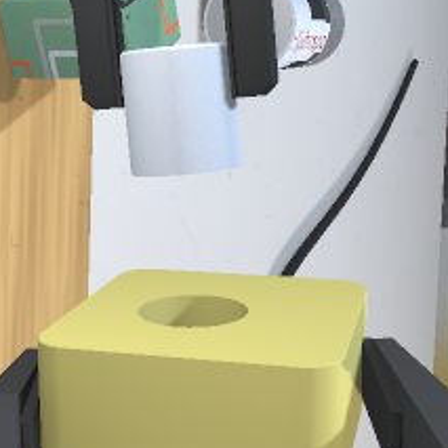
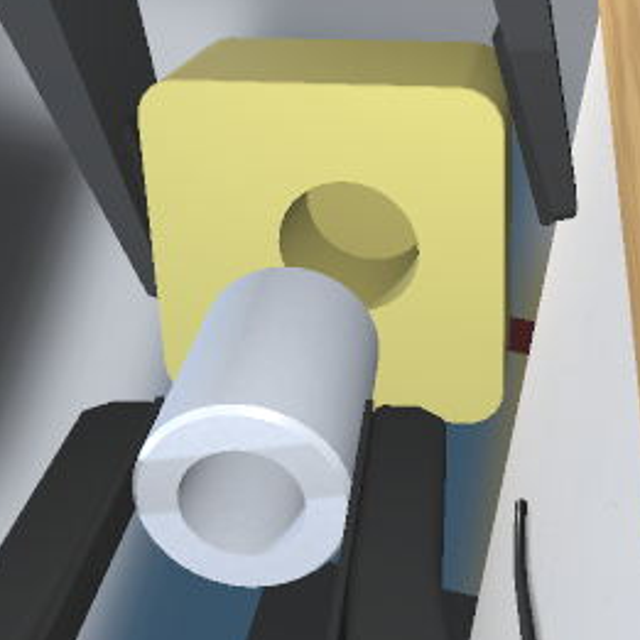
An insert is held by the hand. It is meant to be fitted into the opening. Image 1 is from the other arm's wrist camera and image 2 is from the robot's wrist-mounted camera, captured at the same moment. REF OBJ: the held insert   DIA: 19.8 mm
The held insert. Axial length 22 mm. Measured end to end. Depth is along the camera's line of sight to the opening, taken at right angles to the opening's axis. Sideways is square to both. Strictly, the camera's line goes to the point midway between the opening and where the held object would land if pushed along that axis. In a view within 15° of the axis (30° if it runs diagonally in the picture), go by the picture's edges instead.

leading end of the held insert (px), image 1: (187, 169)
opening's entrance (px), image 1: (192, 310)
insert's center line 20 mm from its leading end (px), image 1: (176, 56)
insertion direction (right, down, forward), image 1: [0.01, 0.99, 0.15]
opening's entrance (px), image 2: (347, 247)
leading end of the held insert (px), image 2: (291, 344)
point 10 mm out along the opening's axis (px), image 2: (330, 286)
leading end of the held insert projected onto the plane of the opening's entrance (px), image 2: (347, 228)
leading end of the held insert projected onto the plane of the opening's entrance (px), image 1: (188, 315)
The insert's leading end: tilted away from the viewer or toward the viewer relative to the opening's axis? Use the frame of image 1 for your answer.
toward
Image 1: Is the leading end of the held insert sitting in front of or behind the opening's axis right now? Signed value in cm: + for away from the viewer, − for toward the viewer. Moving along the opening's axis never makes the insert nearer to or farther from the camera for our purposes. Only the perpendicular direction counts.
-0.29
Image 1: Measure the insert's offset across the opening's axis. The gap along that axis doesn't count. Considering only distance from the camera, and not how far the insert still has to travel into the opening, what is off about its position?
It is too close to the camera
